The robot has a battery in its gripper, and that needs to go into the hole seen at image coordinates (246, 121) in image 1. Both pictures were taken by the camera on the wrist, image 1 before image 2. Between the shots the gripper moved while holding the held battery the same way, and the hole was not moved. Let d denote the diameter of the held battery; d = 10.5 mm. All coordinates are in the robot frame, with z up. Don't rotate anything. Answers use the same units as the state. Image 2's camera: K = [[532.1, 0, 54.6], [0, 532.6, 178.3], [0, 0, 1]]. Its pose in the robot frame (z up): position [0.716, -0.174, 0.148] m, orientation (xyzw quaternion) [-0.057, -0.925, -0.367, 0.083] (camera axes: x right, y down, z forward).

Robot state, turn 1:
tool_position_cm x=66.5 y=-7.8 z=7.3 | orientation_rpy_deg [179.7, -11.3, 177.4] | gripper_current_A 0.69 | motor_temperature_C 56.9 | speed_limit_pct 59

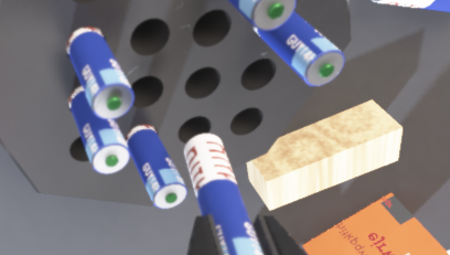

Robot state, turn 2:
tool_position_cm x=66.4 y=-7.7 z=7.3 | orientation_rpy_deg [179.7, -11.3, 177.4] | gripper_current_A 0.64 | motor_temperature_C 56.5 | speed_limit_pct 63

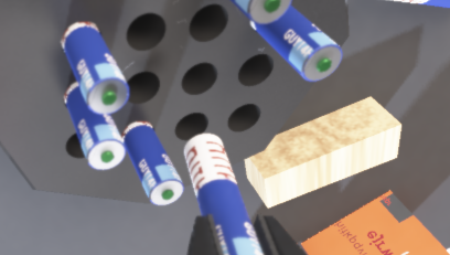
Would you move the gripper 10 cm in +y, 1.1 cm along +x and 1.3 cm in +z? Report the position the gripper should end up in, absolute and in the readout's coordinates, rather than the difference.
x=67.5 y=2.3 z=8.6
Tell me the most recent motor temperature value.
56.5 C
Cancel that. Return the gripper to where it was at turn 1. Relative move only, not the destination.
x=0.1 y=-0.1 z=0.0
